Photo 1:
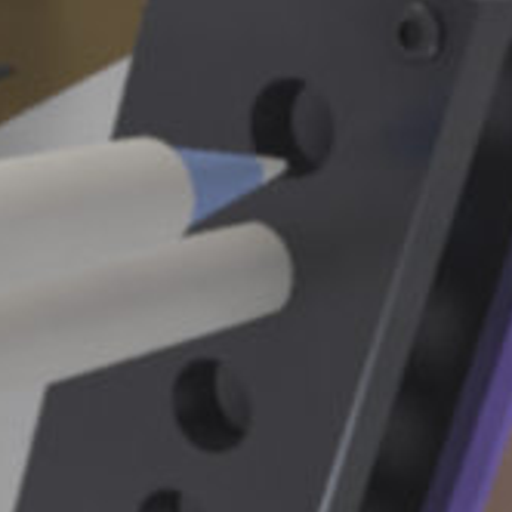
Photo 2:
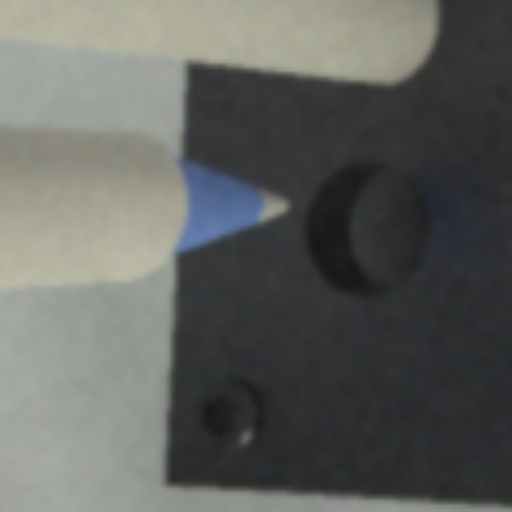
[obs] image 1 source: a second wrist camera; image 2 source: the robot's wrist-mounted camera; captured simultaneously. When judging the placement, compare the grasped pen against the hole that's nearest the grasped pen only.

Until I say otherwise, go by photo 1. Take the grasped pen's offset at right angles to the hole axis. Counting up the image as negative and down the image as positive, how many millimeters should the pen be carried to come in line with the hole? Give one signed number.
-3 mm
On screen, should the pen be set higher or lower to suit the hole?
higher
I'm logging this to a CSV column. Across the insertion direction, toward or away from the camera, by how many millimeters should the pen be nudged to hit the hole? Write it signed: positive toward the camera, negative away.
-2
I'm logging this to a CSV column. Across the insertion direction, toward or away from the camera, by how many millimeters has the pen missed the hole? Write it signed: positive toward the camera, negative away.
2
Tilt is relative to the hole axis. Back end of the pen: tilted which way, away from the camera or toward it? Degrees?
Toward the camera, 2°
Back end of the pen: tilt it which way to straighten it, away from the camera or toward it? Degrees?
Away from the camera, 2°
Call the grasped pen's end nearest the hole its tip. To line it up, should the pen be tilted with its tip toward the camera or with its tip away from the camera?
Tilt it 2° with its tip toward the camera.
